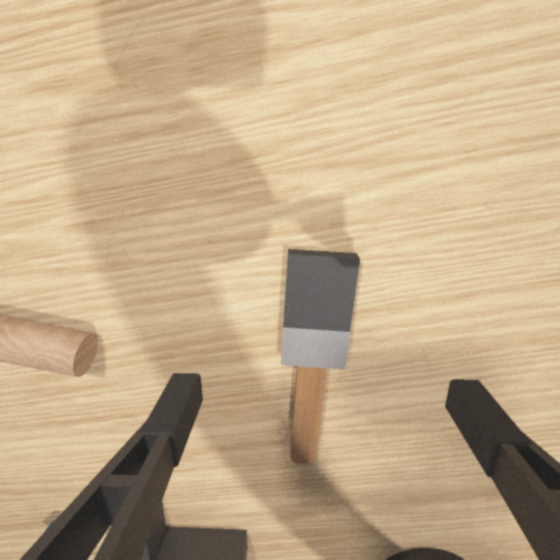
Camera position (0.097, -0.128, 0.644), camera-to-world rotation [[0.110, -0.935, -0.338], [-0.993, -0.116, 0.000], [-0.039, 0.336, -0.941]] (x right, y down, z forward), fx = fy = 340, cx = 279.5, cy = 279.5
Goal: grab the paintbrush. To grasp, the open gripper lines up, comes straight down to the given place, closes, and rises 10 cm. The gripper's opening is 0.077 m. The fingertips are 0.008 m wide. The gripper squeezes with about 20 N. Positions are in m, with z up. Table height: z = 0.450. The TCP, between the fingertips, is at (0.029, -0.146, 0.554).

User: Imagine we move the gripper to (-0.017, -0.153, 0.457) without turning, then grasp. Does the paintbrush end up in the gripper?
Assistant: Yes.

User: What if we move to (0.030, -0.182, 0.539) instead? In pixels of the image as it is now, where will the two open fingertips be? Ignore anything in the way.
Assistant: (311, 371) and (531, 376)

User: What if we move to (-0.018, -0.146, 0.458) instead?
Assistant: (239, 353) and (361, 356)

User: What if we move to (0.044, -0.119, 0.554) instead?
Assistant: (118, 338) and (372, 343)

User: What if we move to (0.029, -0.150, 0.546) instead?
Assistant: (220, 374) and (448, 379)
